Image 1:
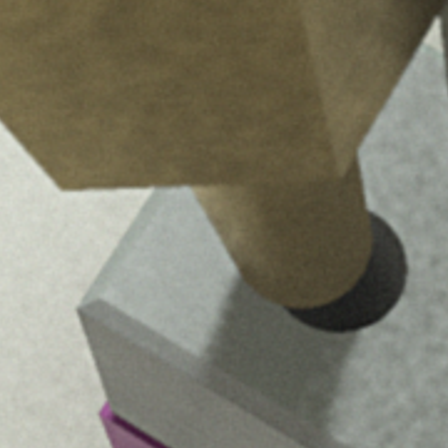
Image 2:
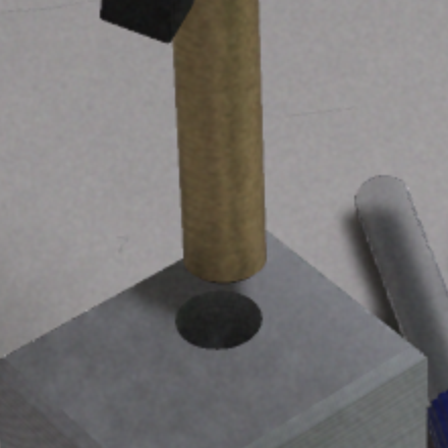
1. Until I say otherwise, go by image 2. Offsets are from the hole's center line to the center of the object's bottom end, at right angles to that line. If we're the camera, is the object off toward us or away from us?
away from us

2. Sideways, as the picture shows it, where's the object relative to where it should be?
Too far right

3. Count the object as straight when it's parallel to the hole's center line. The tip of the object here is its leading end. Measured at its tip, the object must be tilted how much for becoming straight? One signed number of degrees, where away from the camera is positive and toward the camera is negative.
+9.1°
